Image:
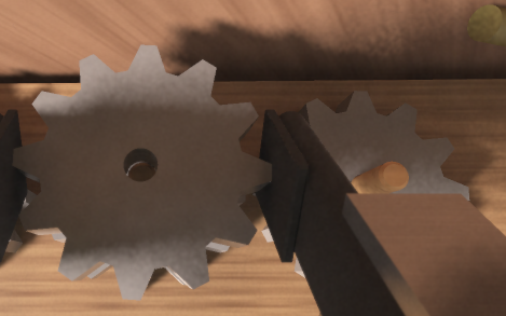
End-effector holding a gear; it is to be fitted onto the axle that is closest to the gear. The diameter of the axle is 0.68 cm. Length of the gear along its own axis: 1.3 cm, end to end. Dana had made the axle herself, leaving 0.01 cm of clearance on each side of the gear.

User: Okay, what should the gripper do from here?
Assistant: It's lined up and straight, so slide it straight on.
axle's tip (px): (142, 176)
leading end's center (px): (142, 176)
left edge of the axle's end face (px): (130, 176)
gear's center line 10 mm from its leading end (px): (140, 167)
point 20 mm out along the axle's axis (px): (139, 157)
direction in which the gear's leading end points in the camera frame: [0.02, 0.23, 0.97]
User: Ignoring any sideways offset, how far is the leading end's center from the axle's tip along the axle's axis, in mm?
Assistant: Unclear when looking along the axis: roughly 0 to 10 mm. A look from the side would help.
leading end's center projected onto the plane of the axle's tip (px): (142, 176)
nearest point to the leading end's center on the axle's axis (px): (142, 176)
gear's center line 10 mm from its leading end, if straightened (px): (141, 167)
